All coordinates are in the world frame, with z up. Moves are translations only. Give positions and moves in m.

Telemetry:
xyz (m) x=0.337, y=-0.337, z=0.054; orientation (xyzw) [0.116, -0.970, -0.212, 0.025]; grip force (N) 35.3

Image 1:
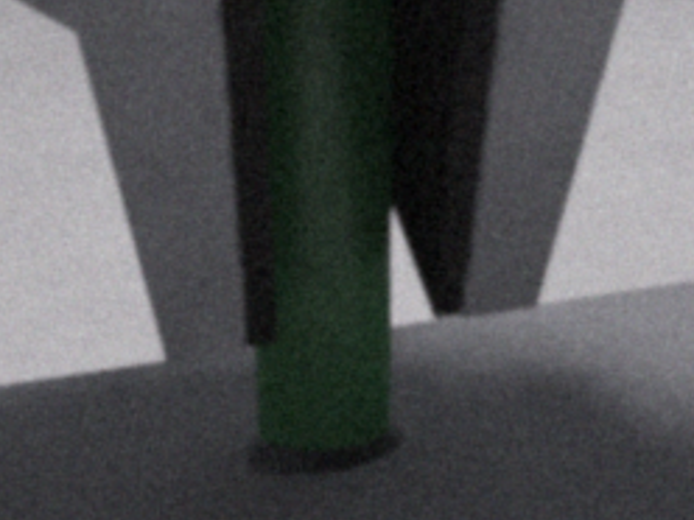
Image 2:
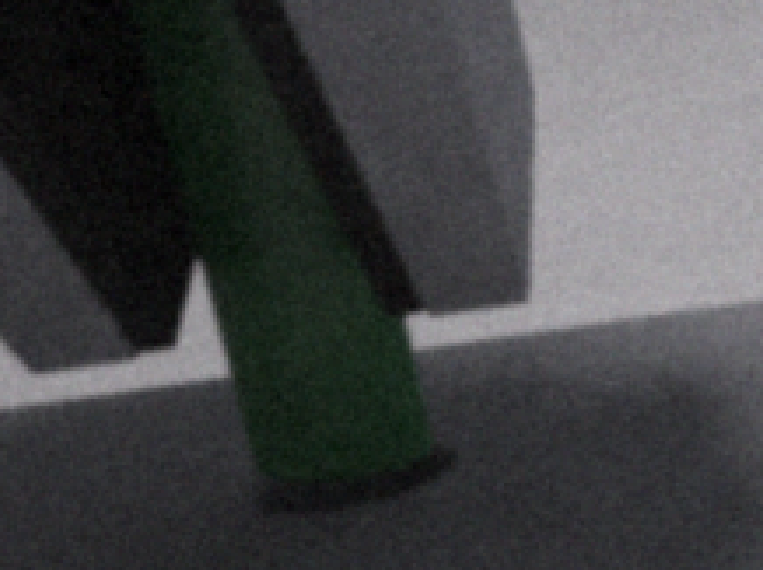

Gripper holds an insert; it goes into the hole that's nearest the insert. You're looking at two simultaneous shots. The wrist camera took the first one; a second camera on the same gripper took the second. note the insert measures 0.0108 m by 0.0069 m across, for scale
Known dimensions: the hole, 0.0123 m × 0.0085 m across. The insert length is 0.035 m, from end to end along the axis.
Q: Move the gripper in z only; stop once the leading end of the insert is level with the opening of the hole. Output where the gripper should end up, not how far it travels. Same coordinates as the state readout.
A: x=0.337, y=-0.337, z=0.052
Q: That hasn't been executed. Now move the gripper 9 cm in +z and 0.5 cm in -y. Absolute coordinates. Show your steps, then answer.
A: Now at x=0.337, y=-0.337, z=0.054
Move by x=0.000, y=-0.005, z=0.090
x: 0.337 + 0.000 = 0.337
y: -0.337 - 0.005 = -0.342
z: 0.054 + 0.090 = 0.144
=> x=0.337, y=-0.342, z=0.144
